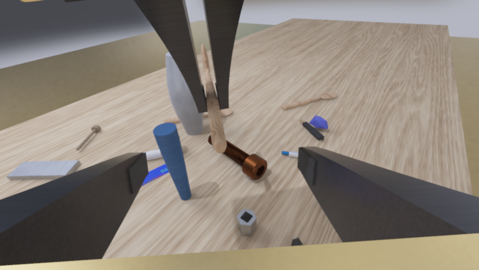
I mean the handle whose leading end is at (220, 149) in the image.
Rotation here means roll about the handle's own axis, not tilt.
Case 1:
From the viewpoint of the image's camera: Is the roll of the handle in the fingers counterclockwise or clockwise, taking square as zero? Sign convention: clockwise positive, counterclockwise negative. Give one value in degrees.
-1
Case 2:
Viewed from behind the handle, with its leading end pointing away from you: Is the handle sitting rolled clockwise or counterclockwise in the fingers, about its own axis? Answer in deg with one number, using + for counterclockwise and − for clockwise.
-1
